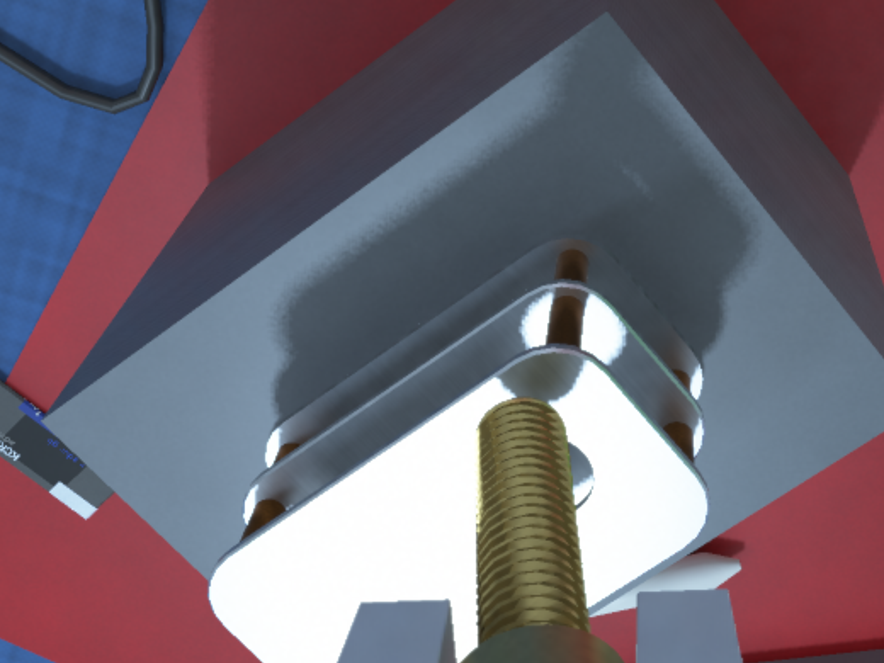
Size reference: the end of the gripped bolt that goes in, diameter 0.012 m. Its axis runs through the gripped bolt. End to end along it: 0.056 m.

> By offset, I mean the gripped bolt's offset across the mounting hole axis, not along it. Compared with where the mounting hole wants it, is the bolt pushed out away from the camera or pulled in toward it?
Pulled in
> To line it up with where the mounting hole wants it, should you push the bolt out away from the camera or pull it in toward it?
Push out
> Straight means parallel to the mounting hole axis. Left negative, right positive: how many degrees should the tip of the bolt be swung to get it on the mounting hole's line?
7°
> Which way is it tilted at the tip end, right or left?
left
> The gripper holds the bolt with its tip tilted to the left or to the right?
The tip is tilted to the left.
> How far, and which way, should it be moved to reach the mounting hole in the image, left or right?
3.9 mm right
